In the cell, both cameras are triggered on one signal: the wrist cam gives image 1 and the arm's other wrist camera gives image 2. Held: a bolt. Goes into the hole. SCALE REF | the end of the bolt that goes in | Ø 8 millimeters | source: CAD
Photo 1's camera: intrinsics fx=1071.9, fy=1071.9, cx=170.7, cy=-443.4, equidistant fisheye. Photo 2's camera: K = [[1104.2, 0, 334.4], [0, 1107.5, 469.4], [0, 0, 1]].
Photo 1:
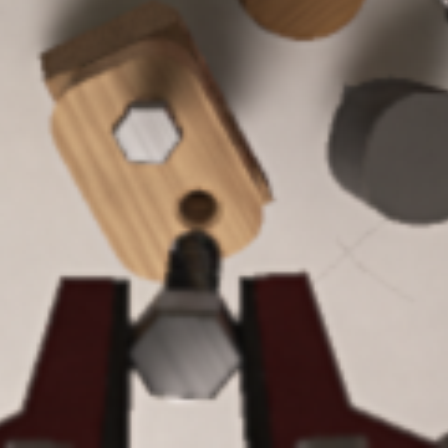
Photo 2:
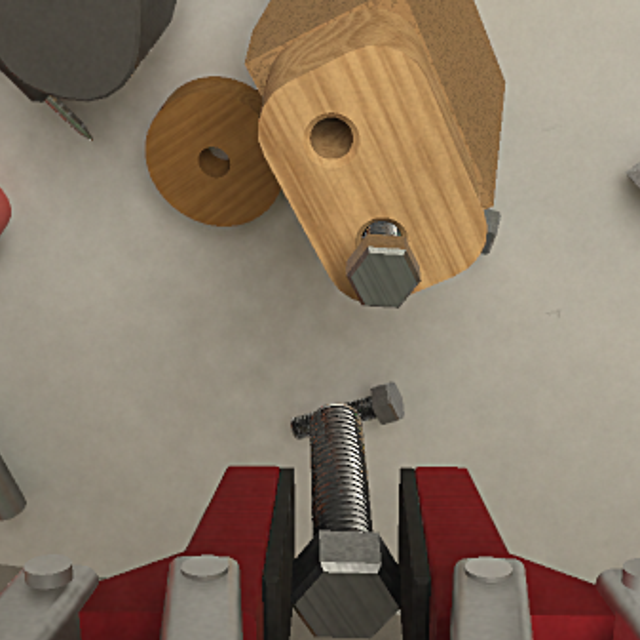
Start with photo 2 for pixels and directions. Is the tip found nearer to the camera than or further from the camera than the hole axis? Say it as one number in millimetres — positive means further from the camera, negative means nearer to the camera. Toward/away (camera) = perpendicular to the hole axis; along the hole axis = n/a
+16
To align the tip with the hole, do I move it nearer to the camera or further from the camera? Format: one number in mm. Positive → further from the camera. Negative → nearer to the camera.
-16
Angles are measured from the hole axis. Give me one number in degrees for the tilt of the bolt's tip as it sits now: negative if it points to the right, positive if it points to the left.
+3°
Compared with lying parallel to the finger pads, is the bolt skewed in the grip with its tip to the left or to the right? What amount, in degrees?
3° left
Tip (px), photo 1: (195, 252)
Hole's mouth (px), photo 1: (198, 208)
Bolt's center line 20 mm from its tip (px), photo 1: (190, 301)
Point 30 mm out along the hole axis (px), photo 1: (201, 254)
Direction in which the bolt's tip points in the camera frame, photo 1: [0.05, 0.29, 0.95]
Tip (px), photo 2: (335, 423)
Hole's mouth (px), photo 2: (331, 141)
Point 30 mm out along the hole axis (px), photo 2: (328, 206)
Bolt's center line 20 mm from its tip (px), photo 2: (341, 509)
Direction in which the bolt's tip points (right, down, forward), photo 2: [-0.03, -0.61, 0.79]
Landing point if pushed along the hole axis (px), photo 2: (339, 218)
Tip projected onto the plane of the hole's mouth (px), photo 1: (189, 141)
